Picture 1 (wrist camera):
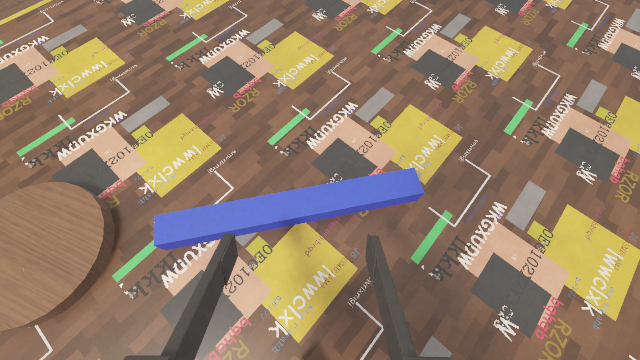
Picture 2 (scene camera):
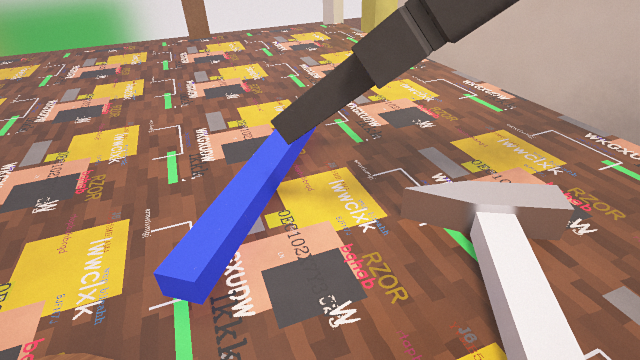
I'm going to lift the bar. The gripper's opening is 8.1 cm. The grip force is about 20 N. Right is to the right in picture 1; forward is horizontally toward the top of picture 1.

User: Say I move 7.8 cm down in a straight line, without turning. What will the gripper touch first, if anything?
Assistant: The table
